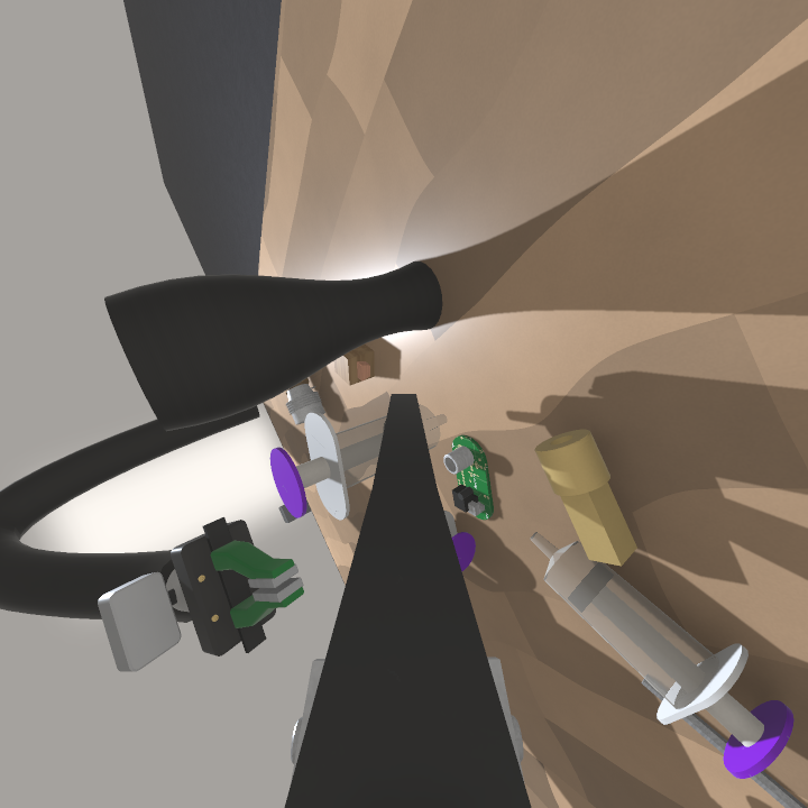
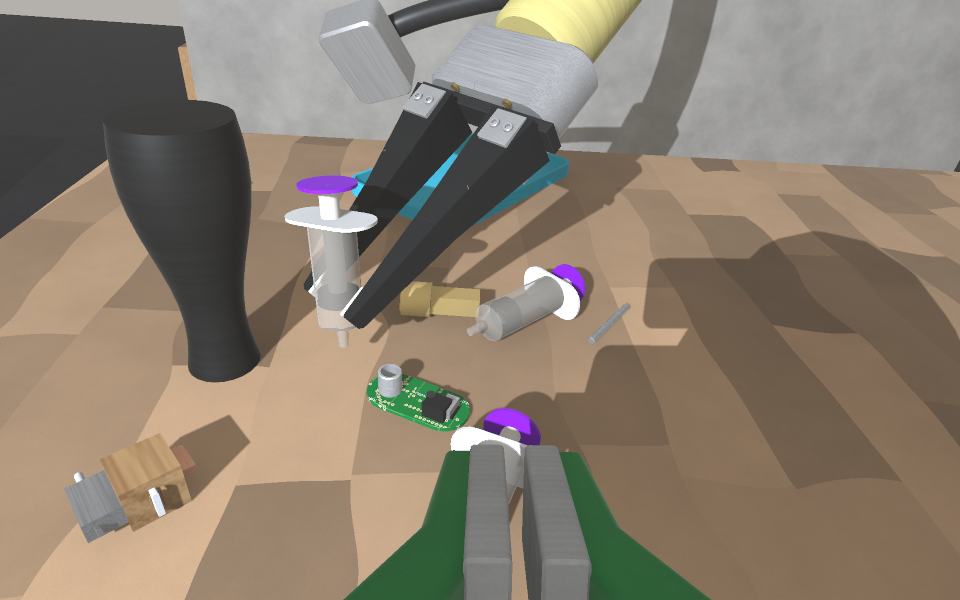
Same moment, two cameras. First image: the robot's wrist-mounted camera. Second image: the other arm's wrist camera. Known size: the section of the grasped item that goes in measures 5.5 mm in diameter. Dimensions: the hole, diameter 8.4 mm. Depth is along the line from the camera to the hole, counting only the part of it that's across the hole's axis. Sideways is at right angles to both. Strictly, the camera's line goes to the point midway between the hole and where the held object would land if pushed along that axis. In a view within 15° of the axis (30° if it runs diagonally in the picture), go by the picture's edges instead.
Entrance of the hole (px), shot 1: (450, 464)
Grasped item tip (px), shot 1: (443, 418)
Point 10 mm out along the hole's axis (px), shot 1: (435, 473)
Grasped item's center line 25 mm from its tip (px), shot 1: (404, 434)
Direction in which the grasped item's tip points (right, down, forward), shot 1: [0.75, -0.26, 0.60]
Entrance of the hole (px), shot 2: (389, 370)
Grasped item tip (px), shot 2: (344, 345)
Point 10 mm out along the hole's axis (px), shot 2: (389, 354)
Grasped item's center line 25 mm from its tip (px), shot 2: (339, 298)
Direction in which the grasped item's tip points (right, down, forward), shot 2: [-0.01, 0.90, 0.43]
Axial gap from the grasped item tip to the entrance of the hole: 1.8 mm
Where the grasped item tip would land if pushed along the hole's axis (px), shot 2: (344, 348)
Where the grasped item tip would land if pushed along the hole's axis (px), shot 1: (446, 417)

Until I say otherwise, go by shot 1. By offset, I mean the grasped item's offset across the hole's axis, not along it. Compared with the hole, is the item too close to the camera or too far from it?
Too close

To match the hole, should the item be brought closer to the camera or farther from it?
Farther

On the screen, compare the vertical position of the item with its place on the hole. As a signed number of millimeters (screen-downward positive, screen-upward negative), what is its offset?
-21.4 mm

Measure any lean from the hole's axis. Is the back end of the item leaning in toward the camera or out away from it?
toward

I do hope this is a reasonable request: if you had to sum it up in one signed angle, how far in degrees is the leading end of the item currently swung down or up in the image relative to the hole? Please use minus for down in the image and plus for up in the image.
-2°

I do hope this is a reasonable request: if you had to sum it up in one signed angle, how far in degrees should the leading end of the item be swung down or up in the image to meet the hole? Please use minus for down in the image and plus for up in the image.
+2°
